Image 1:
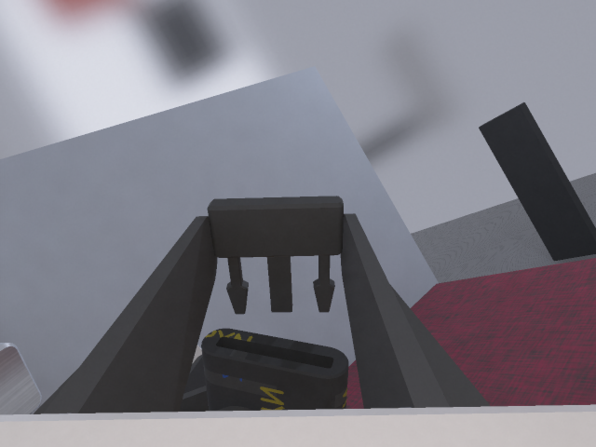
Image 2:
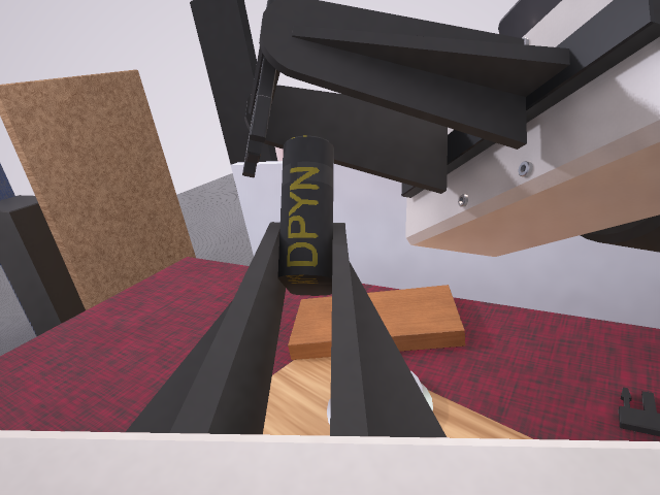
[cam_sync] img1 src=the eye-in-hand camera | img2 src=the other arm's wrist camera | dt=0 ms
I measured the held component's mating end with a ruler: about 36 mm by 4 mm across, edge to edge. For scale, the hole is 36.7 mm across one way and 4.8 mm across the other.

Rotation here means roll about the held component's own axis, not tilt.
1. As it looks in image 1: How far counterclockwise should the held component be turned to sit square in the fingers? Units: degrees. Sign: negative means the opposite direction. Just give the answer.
1
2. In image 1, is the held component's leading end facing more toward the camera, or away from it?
Away
